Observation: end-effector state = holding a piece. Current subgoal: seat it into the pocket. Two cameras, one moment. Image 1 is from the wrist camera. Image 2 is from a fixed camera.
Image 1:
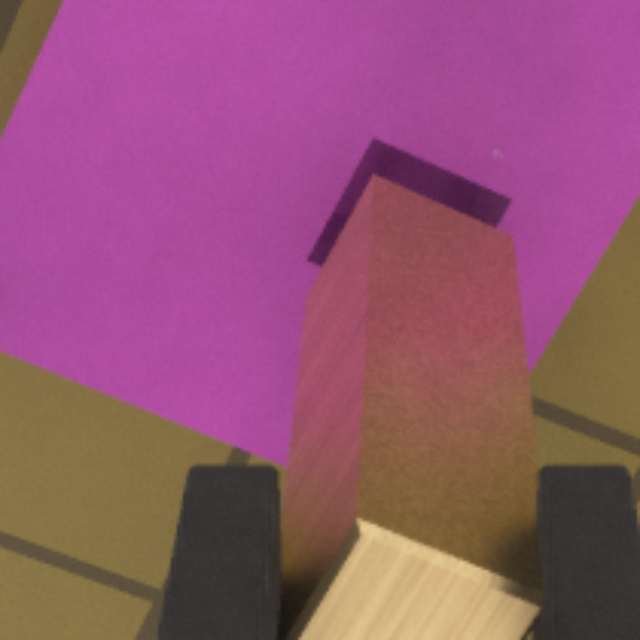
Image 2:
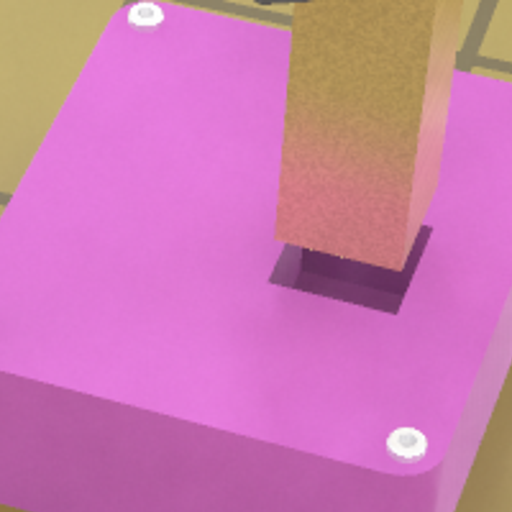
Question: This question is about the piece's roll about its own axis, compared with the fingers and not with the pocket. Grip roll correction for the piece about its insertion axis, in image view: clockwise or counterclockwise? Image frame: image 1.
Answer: counterclockwise
